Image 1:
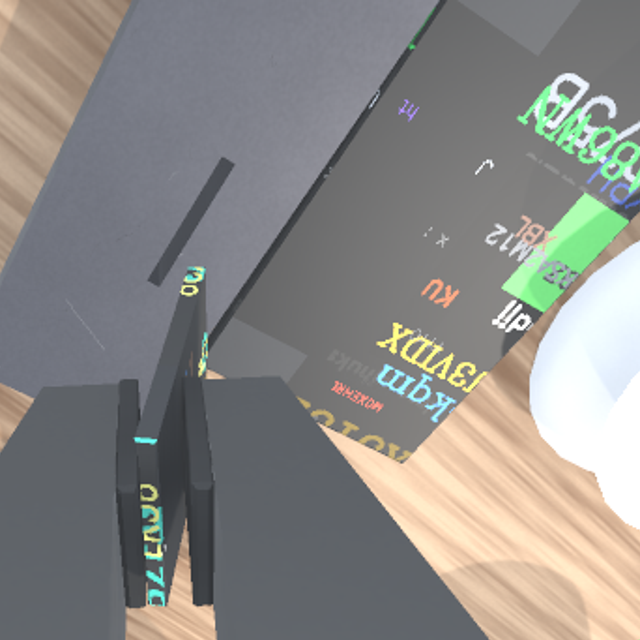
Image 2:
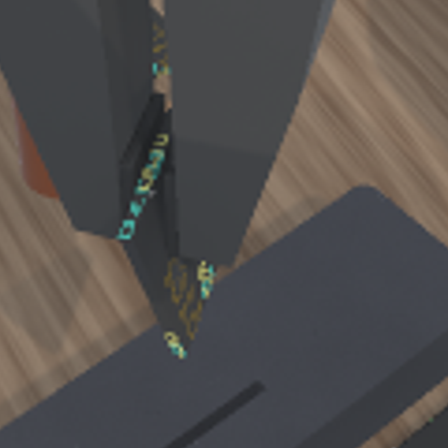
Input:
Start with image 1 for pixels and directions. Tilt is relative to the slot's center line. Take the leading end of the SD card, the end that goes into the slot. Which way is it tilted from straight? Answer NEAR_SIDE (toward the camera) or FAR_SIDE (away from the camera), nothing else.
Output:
NEAR_SIDE
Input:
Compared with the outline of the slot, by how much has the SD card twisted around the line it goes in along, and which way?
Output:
Anticlockwise, 32°.
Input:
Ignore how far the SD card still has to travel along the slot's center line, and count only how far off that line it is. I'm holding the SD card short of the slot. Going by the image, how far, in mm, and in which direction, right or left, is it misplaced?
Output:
1.1 mm, left
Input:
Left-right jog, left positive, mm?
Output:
-1.1 mm
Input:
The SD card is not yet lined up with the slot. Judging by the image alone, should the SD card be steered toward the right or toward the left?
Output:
Toward the right
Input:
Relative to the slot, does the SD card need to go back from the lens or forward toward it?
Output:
Forward toward the lens, 1.4 mm.
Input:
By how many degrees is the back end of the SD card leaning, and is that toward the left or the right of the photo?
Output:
12°, toward the left.
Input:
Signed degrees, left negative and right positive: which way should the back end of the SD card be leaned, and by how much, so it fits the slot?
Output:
+12°
